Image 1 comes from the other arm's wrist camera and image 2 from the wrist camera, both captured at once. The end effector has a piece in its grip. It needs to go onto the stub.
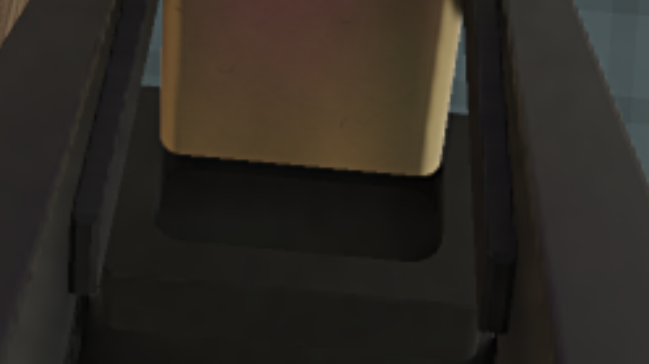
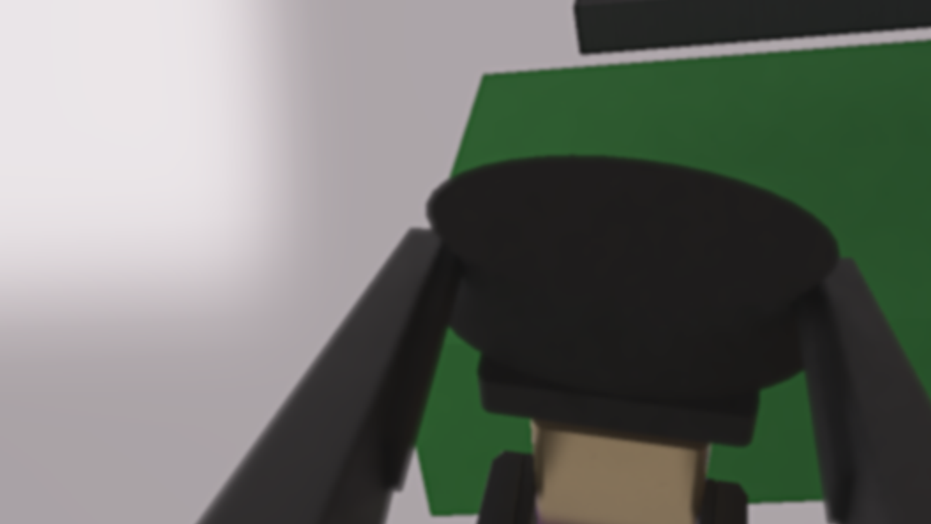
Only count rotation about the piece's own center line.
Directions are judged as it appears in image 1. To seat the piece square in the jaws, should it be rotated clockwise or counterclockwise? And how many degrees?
clockwise, 4°

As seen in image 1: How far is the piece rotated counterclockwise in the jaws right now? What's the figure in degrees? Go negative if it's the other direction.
4
